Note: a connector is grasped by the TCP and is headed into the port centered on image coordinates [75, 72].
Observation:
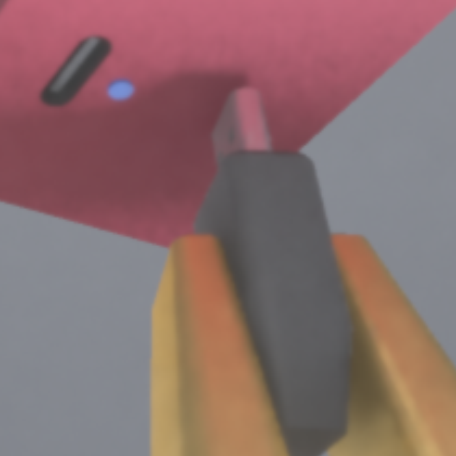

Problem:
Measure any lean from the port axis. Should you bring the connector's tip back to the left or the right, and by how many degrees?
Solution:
The left, 7°
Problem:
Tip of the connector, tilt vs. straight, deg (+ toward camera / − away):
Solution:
8°
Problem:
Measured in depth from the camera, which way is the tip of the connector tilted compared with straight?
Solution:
Toward the camera
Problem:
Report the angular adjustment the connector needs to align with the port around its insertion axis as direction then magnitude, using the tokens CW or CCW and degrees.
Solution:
CW 25
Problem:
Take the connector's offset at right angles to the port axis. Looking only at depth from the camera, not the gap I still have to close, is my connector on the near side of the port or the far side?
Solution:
It's on the far side.
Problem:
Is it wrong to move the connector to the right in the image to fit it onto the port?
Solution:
Yes
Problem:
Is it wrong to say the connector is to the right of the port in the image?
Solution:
No
